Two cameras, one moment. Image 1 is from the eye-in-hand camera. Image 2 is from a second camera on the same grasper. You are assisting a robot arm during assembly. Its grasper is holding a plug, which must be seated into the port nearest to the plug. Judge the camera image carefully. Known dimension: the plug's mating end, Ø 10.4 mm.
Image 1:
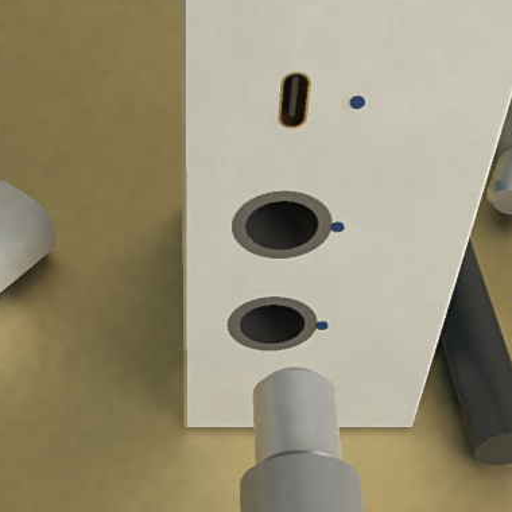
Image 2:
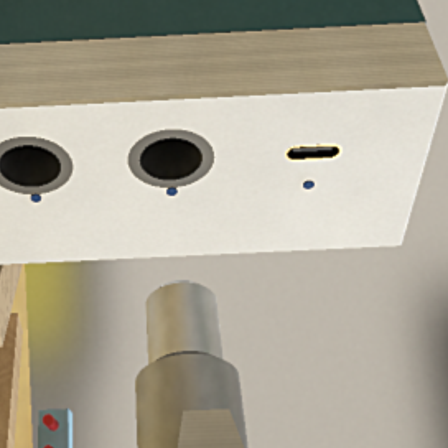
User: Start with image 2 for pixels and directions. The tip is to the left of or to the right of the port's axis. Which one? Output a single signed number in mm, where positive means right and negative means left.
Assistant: 0

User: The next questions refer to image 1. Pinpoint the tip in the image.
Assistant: (293, 383)

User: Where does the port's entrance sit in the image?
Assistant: (281, 225)

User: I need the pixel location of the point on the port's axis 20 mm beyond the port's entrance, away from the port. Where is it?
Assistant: (290, 337)

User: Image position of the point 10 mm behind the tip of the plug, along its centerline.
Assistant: (297, 453)

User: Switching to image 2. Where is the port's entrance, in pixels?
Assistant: (171, 159)

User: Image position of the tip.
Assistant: (180, 294)

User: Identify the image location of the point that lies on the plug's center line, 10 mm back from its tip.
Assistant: (185, 354)

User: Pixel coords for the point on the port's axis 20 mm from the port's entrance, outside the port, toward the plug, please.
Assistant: (178, 255)

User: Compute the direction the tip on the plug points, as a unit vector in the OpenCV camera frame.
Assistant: [-0.03, -0.71, 0.70]

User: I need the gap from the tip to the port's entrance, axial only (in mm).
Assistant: 27

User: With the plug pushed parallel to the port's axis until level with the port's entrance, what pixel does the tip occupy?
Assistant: (170, 159)

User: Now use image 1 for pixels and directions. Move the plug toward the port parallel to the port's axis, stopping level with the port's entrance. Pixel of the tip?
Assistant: (281, 226)
